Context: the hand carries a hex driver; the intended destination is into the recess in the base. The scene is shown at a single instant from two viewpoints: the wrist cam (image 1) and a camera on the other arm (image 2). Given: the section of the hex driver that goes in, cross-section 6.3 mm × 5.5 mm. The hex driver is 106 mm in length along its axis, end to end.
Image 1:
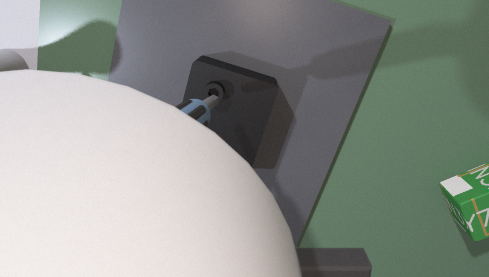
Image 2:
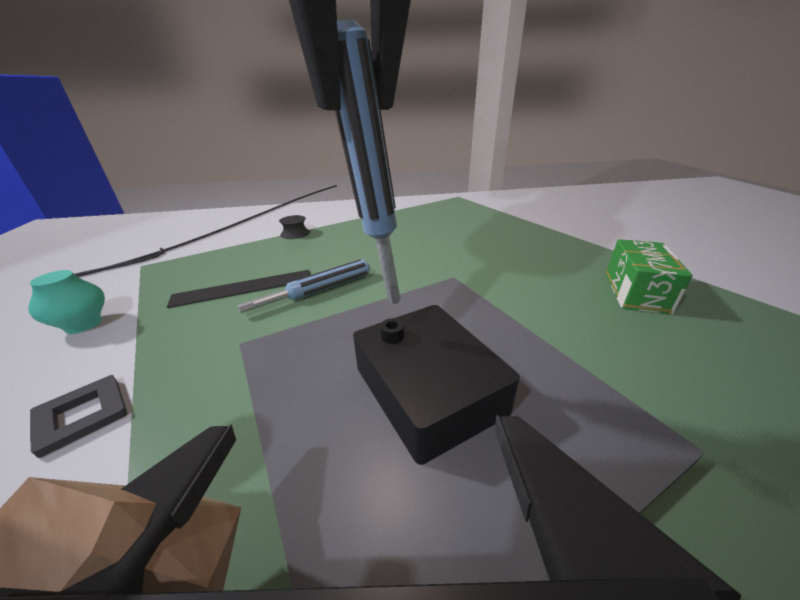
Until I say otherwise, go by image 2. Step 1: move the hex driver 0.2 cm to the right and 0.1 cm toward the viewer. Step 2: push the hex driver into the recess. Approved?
No. That move goes the wrong way. Swing the hex driver's back end 7° to the right, pivoting on its tip. Roll it 17° clockwise, as seen from its back end. Move the hex driver 0.2 cm to the left and 0.1 cm toward the viewer. Then slide it straight in.
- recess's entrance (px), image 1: x=213, y=93
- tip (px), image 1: x=213, y=99
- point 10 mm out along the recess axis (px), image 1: x=211, y=97
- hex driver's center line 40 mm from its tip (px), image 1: x=194, y=115
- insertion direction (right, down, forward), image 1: [0.05, -0.34, 0.94]
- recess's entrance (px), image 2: x=392, y=325
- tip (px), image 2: x=394, y=301
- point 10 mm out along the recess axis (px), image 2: x=391, y=308
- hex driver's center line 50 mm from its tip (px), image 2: x=375, y=200
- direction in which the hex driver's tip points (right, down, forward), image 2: [0.14, 0.82, 0.56]
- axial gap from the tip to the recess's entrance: 1.4 cm
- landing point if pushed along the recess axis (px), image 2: x=395, y=323
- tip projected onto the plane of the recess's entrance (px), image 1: x=216, y=94

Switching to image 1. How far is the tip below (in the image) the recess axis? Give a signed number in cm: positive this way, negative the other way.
0.1
